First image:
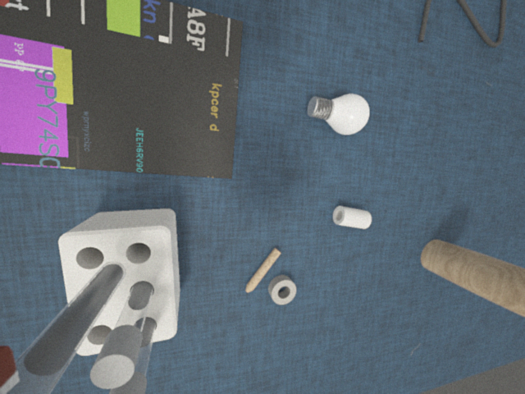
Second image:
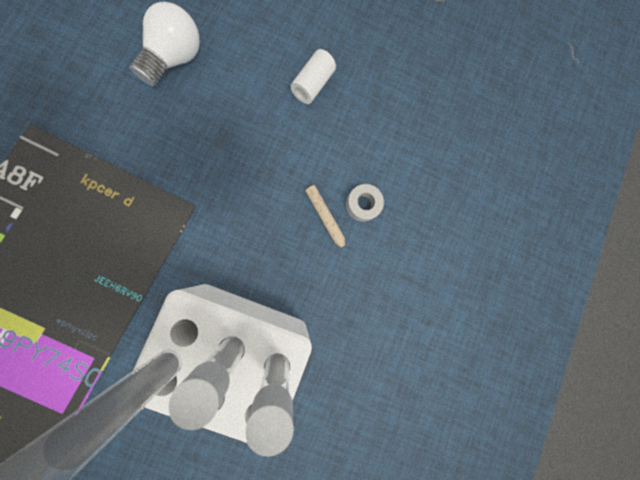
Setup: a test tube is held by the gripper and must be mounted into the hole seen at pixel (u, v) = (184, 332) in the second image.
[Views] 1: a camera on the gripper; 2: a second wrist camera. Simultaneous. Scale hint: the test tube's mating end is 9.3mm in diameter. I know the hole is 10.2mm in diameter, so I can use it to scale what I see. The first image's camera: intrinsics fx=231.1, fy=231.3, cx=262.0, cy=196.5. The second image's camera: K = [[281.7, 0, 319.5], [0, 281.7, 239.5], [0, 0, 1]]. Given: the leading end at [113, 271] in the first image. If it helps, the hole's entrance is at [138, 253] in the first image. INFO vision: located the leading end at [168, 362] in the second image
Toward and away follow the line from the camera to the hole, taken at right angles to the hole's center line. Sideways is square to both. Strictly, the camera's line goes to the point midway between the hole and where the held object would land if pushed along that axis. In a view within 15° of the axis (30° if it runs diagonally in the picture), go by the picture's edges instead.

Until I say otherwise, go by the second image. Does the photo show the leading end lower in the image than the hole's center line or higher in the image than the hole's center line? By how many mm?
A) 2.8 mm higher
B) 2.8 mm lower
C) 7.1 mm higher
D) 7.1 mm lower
D
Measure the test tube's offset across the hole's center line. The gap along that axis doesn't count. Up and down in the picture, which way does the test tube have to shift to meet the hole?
Up
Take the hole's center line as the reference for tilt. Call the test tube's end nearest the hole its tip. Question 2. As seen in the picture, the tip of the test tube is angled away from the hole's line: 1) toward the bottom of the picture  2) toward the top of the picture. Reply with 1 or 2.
2
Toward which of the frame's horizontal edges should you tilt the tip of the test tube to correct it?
Toward the bottom edge
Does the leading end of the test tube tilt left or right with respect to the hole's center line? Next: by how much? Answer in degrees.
1.3 degrees right
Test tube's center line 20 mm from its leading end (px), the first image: [90, 301]
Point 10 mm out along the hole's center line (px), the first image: [133, 263]
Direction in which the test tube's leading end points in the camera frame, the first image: [-0.25, -0.17, 0.95]
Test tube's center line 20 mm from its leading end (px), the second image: [134, 391]
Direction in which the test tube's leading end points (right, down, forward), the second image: [-0.08, 0.06, 0.99]
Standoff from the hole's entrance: 11.1 mm
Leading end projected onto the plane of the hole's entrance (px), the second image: [181, 352]
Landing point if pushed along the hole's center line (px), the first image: [121, 259]
